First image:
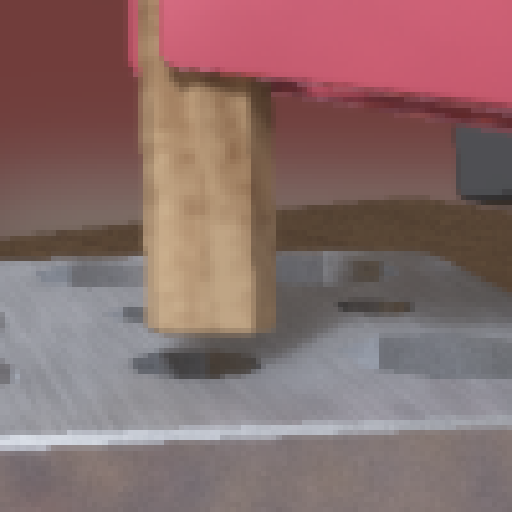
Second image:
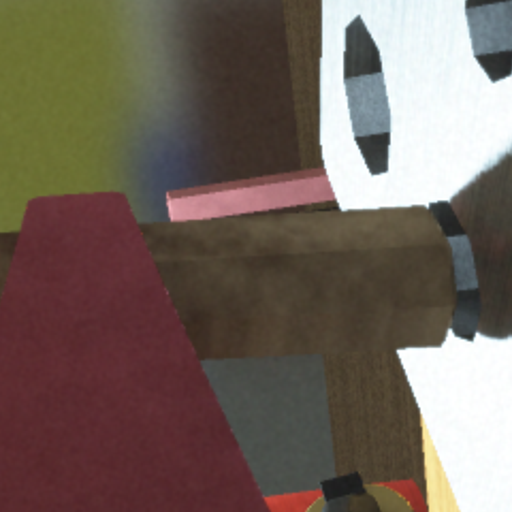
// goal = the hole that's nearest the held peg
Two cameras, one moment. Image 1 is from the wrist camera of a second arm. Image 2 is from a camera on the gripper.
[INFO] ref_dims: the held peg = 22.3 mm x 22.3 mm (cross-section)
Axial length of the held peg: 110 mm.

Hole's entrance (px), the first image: (195, 364)
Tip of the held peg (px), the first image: (211, 331)
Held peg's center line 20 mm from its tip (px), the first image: (209, 221)
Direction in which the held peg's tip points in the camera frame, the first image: [0.03, 0.99, 0.16]
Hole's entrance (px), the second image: (450, 270)
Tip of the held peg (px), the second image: (428, 275)
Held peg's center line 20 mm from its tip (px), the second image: (301, 282)
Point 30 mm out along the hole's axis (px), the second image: (266, 294)
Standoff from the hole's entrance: 0.0051 m
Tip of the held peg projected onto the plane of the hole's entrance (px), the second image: (462, 270)
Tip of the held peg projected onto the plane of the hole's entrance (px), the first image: (211, 358)
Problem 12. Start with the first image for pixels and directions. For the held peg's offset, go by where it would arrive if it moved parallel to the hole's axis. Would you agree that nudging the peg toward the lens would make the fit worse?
No
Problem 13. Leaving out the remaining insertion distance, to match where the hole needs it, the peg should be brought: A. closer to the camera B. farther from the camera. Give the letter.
A
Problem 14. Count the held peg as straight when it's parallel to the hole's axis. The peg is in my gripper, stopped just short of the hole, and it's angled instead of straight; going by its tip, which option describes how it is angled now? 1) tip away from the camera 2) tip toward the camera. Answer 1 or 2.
2
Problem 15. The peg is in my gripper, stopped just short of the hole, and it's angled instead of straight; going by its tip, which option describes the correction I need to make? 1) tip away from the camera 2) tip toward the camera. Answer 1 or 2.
1
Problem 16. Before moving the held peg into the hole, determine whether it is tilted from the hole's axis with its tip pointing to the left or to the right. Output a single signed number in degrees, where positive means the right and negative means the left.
+1
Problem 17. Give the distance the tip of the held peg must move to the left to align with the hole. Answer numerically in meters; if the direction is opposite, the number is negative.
+0.0029
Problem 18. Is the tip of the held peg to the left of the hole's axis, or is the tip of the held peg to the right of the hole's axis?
Right
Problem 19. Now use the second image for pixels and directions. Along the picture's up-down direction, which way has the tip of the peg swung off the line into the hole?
Downward
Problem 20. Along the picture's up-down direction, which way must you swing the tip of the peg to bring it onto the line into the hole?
Upward
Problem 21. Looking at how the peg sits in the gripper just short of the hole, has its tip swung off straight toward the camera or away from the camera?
Its tip has swung 5° away from the camera.
